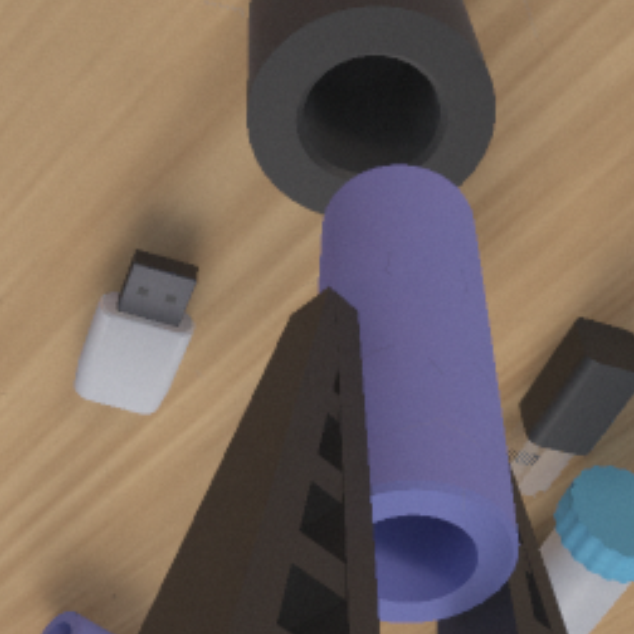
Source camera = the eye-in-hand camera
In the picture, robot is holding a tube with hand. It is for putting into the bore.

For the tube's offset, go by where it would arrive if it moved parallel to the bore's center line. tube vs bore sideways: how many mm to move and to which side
1 mm, left
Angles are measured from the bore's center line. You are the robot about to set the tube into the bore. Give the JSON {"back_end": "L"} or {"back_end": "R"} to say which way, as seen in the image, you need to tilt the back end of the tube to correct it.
{"back_end": "R"}
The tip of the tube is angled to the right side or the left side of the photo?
It is angled to the right side.
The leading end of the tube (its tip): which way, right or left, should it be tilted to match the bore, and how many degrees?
Left, 4°
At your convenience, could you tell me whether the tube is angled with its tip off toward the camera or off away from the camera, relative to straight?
Away
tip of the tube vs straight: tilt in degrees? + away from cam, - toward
+5°
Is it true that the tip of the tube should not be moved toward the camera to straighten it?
No
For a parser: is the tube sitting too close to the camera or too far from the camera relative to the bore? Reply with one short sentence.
It is too close to the camera.
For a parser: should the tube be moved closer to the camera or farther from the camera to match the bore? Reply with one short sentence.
It should be moved farther from the camera.
